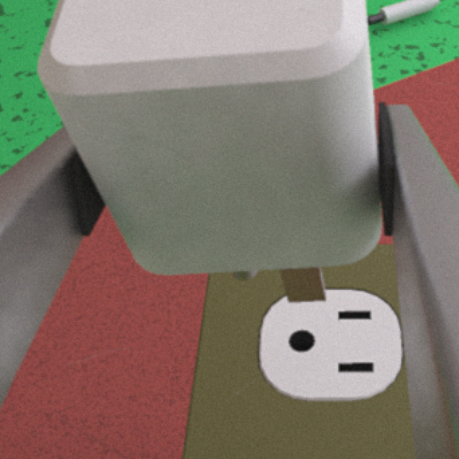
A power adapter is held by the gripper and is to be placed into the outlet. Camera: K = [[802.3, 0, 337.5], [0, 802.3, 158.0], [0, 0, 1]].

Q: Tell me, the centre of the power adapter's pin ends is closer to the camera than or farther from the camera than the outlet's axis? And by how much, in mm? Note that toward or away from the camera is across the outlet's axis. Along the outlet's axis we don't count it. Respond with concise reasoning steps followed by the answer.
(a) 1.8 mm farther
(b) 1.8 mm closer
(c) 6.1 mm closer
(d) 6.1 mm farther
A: Leading end at [278, 268], outlet at [330, 340]
Gap along the axis ≈ 31.4 mm
Pushed straight in, it lands at [286, 369]
Its miss has a component of 25.9 px closer to the camera
Scale that way ≈ 4.23 px/mm
Offset = 25.9 / 4.23 = 6.1 mm
So: c

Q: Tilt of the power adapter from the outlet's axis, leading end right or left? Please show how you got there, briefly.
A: Leading end at [278, 268]
50 mm back along its center line: [219, 55]
If it were straight, that would be at [259, 23]
The difference has a component of 39.3 px left
At about 7.83 px/mm, that's 39.3 / 7.83 = 5.0 mm
Its rear end leans asin(5.0 / 50) = 6° that way, so its leading end points right
So: right

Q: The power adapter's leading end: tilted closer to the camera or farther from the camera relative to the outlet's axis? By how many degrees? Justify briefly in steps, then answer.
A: Leading end at [278, 268]
50 mm back along its center line: [219, 55]
If it were straight, that would be at [259, 23]
The difference has a component of 26.5 px closer to the camera
At about 4.44 px/mm, that's 26.5 / 4.44 = 6.0 mm
Its rear end leans asin(6.0 / 50) = 7° that way, so its leading end points farther from the camera
So: 7° farther

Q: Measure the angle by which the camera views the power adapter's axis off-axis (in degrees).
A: 34

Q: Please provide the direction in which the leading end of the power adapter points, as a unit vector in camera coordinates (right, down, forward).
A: [0.09, 0.64, 0.76]

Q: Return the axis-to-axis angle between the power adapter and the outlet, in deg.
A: 9
